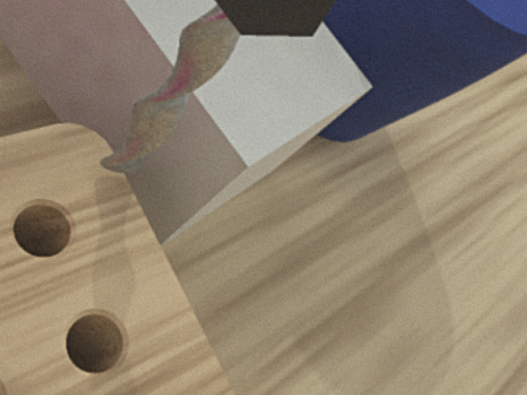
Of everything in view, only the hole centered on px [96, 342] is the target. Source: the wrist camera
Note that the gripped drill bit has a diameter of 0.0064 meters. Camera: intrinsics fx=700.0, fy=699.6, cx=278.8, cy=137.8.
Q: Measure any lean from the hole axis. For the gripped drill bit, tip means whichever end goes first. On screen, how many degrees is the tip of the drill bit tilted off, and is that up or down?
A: 2.5°, down
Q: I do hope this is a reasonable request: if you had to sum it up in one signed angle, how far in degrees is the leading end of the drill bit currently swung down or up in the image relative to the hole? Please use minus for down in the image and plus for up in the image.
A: -2.5°
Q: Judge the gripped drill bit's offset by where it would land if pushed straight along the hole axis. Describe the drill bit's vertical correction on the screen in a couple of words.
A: Move it down
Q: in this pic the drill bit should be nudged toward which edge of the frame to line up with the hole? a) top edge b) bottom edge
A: b
